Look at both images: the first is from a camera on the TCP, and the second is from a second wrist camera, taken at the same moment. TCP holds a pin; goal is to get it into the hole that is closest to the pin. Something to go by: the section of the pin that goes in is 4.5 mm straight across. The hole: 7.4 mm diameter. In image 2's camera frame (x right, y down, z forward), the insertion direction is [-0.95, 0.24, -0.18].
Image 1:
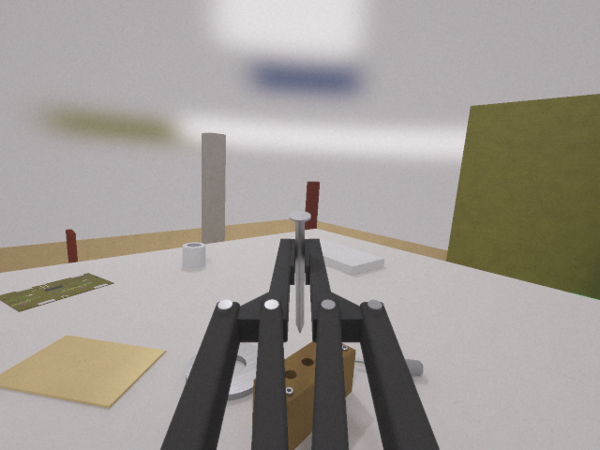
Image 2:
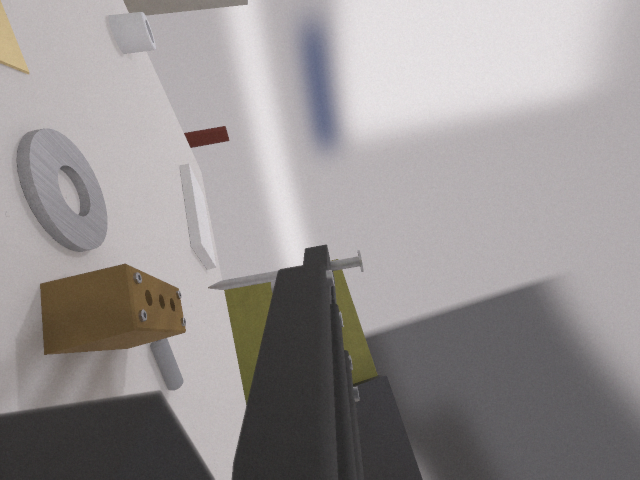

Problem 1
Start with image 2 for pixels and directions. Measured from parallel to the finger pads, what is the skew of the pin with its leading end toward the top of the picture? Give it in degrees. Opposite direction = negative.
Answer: 0
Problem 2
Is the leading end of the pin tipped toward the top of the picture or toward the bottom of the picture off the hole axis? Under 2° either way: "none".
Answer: Up
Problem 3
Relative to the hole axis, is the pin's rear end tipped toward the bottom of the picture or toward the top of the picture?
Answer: Down
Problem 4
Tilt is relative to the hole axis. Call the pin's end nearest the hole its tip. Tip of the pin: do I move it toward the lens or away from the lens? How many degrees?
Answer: Toward the lens, 15°
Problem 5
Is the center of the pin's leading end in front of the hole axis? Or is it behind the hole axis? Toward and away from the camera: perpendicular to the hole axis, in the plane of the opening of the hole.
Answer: Behind
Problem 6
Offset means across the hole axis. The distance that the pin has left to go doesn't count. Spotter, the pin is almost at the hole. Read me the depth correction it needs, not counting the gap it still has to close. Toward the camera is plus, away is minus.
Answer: +4 mm
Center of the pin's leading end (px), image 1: (299, 333)
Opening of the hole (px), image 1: (290, 374)
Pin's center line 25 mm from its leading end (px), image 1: (299, 297)
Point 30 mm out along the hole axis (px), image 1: (293, 325)
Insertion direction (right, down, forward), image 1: [-0.06, 0.98, 0.19]
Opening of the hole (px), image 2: (148, 297)
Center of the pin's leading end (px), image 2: (208, 287)
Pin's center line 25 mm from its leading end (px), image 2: (260, 278)
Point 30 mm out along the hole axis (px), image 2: (218, 279)
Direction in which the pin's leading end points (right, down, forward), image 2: [-0.98, 0.18, 0.09]
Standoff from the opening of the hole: 24 mm
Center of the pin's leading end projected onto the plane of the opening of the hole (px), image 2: (153, 301)
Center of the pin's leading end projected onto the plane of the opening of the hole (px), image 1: (297, 371)
